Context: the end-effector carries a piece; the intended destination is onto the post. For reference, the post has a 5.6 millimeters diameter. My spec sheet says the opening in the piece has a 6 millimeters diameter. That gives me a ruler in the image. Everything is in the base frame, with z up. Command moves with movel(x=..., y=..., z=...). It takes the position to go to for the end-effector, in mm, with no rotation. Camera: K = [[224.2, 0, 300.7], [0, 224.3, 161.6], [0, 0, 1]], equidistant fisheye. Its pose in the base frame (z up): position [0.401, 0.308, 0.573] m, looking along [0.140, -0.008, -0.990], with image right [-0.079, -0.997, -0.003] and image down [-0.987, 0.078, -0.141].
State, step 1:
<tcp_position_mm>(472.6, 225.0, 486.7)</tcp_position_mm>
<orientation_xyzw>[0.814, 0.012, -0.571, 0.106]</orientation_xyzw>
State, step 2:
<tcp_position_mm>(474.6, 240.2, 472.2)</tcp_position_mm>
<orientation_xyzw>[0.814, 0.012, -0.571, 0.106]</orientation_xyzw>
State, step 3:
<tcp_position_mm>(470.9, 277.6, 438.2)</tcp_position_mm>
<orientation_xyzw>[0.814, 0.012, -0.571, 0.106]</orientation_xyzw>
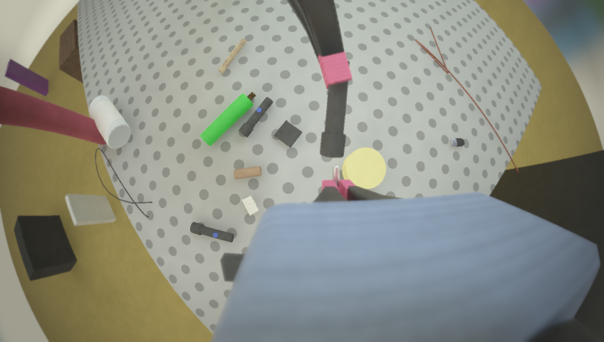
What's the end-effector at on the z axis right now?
438.2
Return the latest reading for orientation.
[0.814, 0.012, -0.571, 0.106]
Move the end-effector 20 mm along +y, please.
movel(x=470.9, y=297.6, z=438.2)
